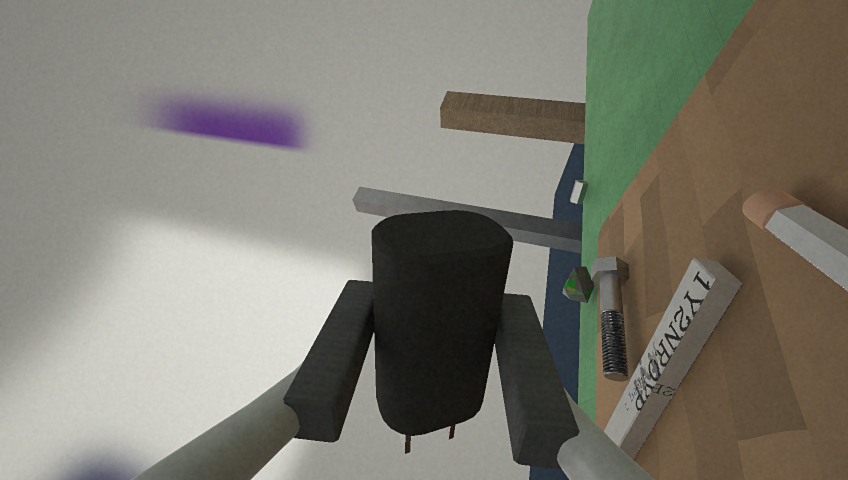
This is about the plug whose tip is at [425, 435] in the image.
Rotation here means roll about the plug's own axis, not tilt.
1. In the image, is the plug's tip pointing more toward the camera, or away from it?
away
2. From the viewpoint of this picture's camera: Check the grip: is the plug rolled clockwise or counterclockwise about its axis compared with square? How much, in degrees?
counterclockwise, 24°
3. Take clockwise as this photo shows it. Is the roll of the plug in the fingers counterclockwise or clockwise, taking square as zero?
counterclockwise
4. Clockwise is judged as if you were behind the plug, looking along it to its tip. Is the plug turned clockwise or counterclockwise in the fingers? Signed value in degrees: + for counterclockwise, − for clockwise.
24
